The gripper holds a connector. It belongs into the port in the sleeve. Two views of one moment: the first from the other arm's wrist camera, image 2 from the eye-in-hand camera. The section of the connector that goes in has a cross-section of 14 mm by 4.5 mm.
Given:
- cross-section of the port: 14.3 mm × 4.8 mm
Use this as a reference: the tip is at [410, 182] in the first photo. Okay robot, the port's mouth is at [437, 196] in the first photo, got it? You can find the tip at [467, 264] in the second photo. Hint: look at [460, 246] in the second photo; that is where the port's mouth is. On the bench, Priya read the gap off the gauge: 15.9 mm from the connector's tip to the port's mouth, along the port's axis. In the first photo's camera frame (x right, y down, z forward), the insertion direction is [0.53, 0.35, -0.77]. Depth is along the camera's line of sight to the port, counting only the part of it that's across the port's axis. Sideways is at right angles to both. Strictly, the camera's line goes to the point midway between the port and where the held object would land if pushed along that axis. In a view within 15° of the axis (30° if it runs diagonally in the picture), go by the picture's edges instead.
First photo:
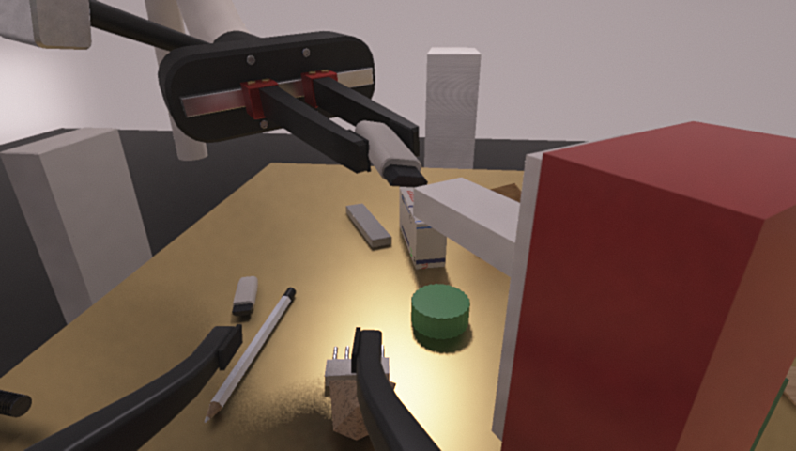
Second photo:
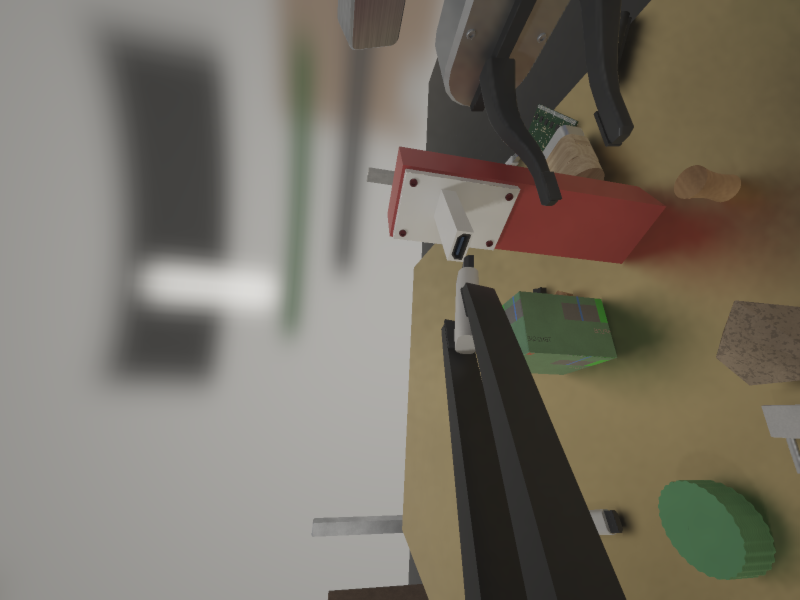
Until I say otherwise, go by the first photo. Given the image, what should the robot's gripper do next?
Swing the connector's back end 14.3° down in the image and 4.1° towards the camera, pivoting on its tip. Turn it 10.9° clockwise, as seen from its back end. Then slide it straight in.
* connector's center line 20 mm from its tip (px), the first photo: [391, 157]
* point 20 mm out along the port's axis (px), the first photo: [404, 178]
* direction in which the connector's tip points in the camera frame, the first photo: [0.34, 0.54, -0.77]
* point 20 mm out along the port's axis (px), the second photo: [468, 269]
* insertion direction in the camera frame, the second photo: [-0.08, -0.68, 0.73]
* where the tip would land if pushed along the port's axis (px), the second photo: [460, 246]
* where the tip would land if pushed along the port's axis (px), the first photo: [437, 196]
